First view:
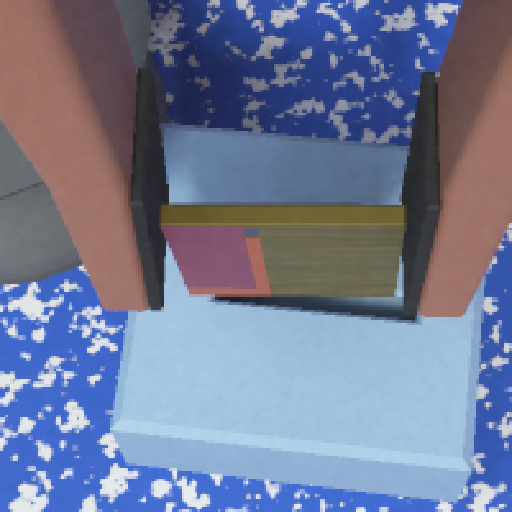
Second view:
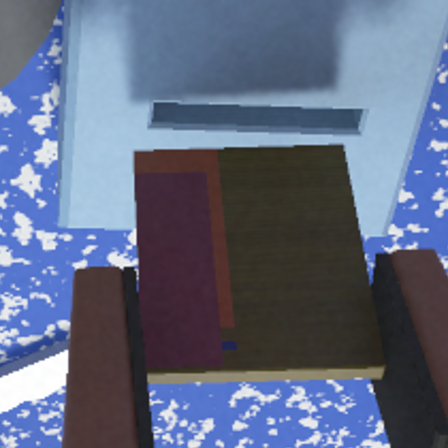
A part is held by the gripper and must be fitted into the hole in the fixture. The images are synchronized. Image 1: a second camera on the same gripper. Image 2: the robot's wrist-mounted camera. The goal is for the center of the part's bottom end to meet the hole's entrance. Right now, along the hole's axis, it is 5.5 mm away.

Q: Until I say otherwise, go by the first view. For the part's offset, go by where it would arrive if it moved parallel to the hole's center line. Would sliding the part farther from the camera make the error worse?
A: No
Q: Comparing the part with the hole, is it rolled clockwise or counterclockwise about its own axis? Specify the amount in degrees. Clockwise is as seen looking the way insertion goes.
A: 6 deg counterclockwise
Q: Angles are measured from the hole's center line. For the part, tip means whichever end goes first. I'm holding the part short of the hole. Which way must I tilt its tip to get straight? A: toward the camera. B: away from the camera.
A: A
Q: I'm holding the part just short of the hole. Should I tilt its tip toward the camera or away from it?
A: Toward the camera.
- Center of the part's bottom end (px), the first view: (292, 287)
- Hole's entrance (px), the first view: (316, 297)
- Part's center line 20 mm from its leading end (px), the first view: (286, 244)
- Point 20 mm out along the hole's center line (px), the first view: (318, 239)
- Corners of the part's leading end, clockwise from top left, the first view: (190, 278), (394, 279), (394, 297), (190, 295)
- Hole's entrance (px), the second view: (257, 118)
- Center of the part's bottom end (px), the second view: (237, 152)
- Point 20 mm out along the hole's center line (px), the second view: (280, 230)
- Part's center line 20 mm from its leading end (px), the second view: (252, 284)
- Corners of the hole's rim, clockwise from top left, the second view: (154, 104), (364, 112), (358, 132), (151, 125)
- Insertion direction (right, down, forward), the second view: [-0.03, -0.71, 0.70]
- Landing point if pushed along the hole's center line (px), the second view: (232, 124)
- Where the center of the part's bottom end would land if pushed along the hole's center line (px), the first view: (292, 302)
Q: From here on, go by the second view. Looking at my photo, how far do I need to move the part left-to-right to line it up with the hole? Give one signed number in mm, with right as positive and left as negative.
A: +3.0 mm
